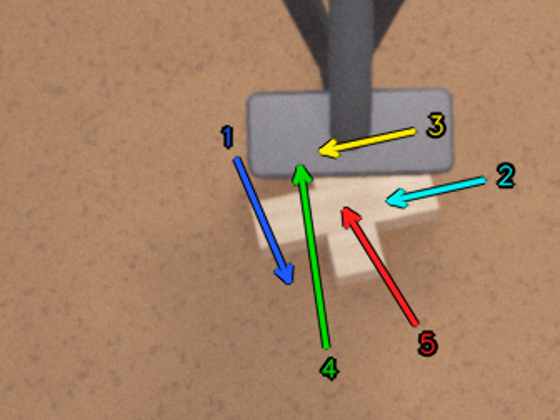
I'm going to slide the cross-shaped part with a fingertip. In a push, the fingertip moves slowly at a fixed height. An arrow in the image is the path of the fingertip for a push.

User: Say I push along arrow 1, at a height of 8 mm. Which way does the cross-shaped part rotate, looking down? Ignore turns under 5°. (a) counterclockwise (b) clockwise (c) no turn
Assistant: a
